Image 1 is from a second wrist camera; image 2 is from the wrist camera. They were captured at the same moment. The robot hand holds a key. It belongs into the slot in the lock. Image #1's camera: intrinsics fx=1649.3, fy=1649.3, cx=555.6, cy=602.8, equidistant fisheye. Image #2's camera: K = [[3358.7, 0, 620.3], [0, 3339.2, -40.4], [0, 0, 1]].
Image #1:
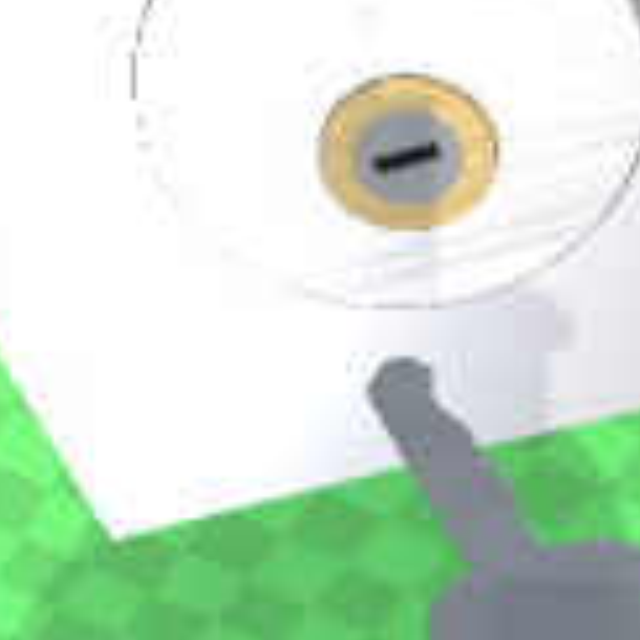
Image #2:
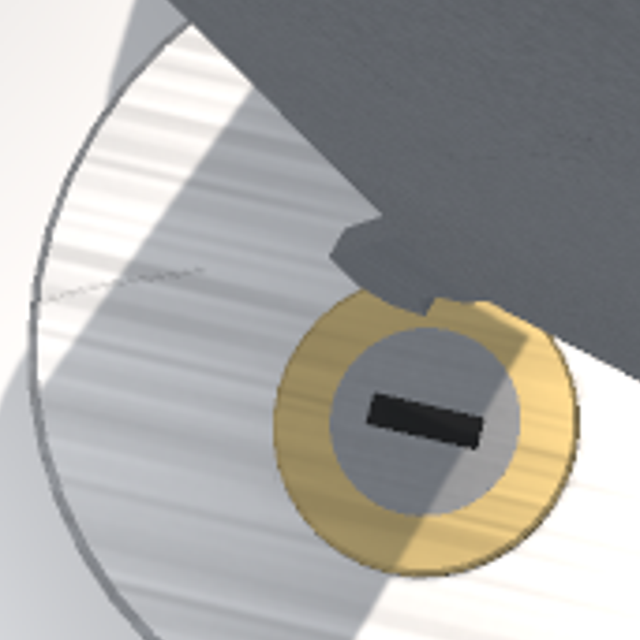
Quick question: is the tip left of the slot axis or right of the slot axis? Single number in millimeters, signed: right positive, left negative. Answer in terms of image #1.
0.4

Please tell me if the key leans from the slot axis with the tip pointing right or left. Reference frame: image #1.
left

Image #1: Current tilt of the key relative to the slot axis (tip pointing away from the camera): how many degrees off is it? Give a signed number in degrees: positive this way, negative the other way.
4

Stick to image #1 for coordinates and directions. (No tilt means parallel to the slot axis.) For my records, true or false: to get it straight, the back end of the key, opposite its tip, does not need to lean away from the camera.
False

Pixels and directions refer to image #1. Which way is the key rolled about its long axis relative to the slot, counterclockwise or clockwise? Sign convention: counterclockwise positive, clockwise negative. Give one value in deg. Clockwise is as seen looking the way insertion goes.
-15

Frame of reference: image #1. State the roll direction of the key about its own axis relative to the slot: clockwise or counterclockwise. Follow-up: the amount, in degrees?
clockwise, 15°

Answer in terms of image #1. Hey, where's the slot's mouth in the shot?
(406, 158)

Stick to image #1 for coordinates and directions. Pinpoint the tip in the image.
(395, 366)

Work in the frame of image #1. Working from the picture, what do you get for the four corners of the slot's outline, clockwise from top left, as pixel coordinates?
(371, 159), (435, 141), (442, 157), (377, 175)

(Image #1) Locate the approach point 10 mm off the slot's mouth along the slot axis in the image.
(403, 199)

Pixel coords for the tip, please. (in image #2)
(380, 280)

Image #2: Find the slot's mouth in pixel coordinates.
(425, 421)

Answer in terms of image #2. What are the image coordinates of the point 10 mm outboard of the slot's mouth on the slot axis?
(414, 394)

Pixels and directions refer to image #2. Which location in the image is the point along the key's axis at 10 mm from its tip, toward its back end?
(423, 269)

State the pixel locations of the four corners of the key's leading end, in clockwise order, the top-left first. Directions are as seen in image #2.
(372, 255), (405, 276), (388, 304), (355, 284)

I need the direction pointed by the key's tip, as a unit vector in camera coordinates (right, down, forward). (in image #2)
[-0.31, 0.15, 0.94]

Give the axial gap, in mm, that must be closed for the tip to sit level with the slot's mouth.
44.1 mm

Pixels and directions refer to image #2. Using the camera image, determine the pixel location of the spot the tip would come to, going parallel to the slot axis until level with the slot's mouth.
(435, 415)

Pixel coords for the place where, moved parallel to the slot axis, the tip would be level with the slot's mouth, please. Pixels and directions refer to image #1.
(410, 153)
